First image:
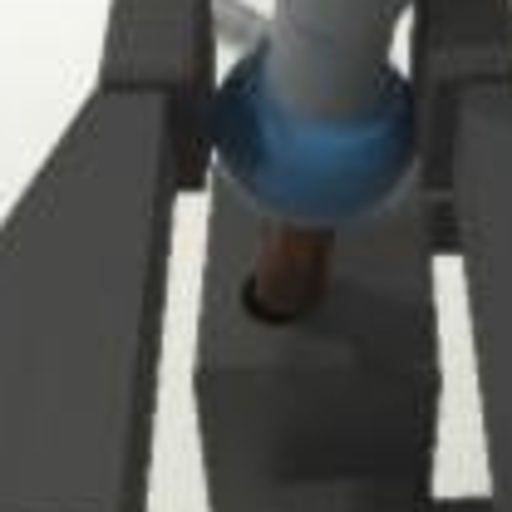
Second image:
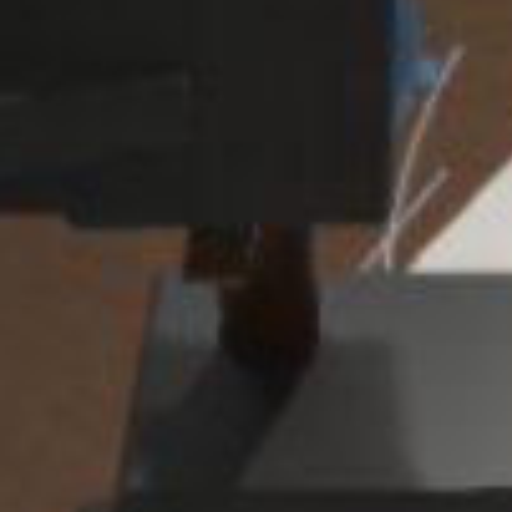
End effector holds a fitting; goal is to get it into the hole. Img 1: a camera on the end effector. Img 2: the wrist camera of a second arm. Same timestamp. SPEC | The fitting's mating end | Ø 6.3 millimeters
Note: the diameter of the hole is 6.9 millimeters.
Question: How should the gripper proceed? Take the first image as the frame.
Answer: Swing the fitting's rear end 7° to the left, pivoting on its tip. Move the fitting 1.2 mm to the left. Then slide it straight in.
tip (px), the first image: (289, 288)
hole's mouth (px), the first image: (276, 294)
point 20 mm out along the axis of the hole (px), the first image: (269, 150)
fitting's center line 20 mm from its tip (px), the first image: (314, 143)
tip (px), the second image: (272, 337)
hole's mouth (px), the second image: (268, 331)
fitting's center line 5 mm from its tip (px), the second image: (267, 284)
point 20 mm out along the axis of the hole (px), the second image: (245, 54)
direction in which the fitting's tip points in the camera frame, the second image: [-0.02, 0.57, 0.82]
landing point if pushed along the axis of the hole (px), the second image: (273, 343)
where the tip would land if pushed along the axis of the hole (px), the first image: (289, 291)

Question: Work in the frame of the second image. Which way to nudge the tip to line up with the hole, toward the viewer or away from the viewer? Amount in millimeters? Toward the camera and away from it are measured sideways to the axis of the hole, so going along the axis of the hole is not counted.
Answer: 1.2 mm away

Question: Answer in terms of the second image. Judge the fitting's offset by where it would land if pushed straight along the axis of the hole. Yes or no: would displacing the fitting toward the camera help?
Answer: No
